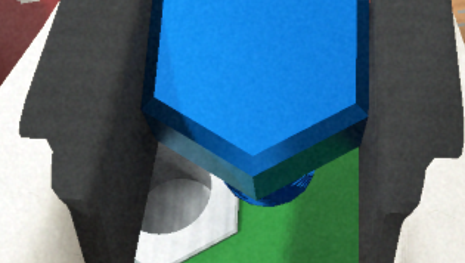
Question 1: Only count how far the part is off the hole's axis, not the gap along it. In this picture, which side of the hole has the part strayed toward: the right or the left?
It has strayed toward the right.

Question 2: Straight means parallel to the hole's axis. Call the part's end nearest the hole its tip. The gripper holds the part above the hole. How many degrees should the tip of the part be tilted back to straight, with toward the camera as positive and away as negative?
+2°

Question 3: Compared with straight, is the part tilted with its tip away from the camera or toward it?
It's tilted with its tip away from the camera.
